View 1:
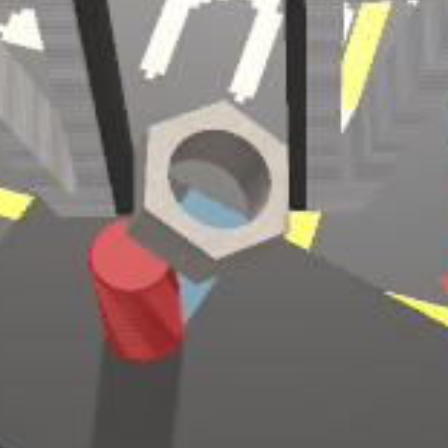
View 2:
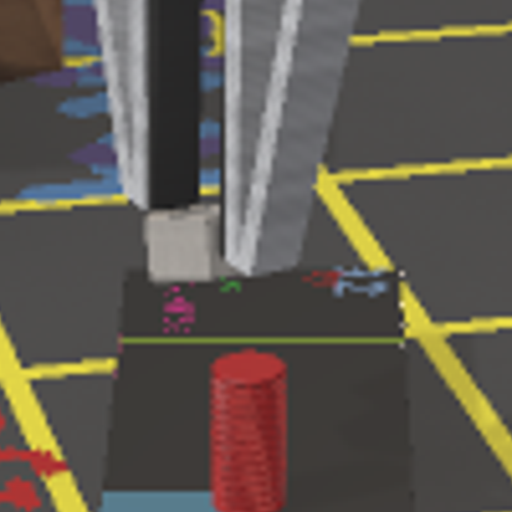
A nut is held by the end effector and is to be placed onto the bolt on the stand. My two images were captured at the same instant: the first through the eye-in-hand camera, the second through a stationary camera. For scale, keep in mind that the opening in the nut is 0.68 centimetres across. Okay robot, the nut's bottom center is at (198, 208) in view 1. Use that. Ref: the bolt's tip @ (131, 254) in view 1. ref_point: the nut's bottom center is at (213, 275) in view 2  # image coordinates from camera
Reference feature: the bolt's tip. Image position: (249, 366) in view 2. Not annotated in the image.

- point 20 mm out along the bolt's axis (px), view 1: (103, 104)
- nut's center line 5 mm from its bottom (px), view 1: (219, 179)
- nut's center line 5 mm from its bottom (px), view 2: (208, 212)
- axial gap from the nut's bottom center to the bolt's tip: 6.1 mm
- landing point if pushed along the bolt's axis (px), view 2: (213, 344)
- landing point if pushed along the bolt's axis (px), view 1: (203, 249)
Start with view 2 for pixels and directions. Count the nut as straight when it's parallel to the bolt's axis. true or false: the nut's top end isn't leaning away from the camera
false
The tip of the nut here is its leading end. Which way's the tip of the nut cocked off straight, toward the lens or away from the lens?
Toward
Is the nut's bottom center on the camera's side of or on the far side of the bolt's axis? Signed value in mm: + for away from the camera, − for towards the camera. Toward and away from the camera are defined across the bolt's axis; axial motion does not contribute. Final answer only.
4.1
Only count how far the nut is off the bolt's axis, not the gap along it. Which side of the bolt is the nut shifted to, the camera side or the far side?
The far side, 4.1 mm.
